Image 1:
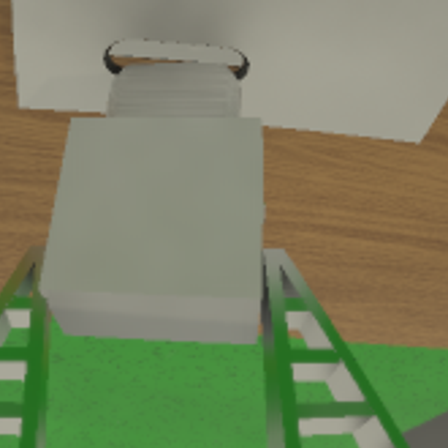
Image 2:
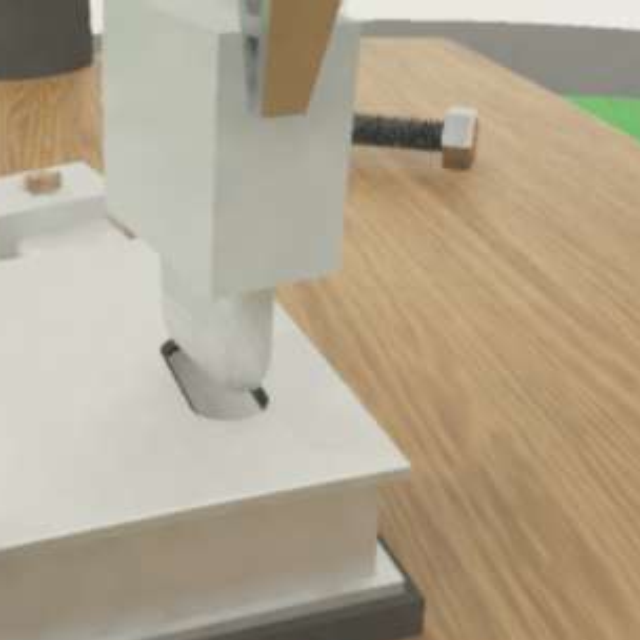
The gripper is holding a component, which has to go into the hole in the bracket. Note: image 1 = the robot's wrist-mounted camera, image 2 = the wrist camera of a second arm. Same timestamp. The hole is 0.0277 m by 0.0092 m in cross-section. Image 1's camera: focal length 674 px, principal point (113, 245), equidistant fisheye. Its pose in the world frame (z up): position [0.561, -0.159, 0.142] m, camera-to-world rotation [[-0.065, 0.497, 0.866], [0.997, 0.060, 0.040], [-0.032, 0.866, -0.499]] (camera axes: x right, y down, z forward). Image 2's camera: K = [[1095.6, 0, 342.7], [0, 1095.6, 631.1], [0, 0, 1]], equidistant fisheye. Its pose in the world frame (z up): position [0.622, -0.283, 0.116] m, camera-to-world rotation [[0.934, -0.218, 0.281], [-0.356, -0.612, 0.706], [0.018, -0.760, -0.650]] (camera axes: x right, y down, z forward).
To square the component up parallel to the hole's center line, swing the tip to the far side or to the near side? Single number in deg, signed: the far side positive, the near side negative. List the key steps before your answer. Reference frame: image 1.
If it were straight, the component would be seen about 46° from end-on
It's seen about 47° from end-on
Its rear end leans 47 - 46 = 1° to the far side, so its tip points to the near side
Answer: +1
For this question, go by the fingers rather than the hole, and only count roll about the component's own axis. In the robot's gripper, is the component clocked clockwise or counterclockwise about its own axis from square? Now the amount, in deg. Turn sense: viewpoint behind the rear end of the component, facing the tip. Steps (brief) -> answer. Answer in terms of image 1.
Across its tip, its midline runs from (122, 74) to (231, 74)
Square in the fingers, that would run from (121, 69) to (230, 79)
So it's rolled about 8° counterclockwise
Answer: 8 deg counterclockwise
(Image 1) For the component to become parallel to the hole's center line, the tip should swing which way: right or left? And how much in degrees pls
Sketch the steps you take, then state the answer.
Tip at (176, 74)
50 mm back along its center line: (154, 306)
If it were straight, that would be at (182, 305)
The difference has a component of 27.9 px left
At about 6.27 px/mm, that's 27.9 / 6.27 = 4.4 mm
Its rear end leans asin(4.4 / 50) = 5° that way, so its tip points right
Answer: 5 deg left
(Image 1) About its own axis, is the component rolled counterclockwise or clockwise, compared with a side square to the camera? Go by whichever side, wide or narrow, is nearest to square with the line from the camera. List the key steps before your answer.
Across its tip, its midline runs from (122, 74) to (231, 74)
Square to the camera, that would run from (121, 69) to (230, 79)
So it's rolled about 8° counterclockwise
Answer: counterclockwise
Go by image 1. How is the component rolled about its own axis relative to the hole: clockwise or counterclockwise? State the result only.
counterclockwise
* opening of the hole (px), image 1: (176, 63)
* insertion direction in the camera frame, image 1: [0.03, -0.87, 0.50]
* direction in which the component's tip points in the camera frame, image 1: [0.12, -0.87, 0.47]
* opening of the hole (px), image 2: (211, 373)
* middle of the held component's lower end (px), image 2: (213, 355)
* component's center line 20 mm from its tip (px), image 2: (215, 229)
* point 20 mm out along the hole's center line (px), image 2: (205, 245)
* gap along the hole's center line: 2.9 mm
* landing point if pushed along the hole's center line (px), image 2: (213, 373)
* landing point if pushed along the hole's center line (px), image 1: (176, 64)
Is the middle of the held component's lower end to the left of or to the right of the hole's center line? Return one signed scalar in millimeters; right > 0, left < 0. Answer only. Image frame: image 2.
+0.3
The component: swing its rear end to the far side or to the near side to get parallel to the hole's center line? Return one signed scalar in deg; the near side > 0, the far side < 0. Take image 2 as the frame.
-4
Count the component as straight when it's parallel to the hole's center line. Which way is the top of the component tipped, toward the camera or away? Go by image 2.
toward
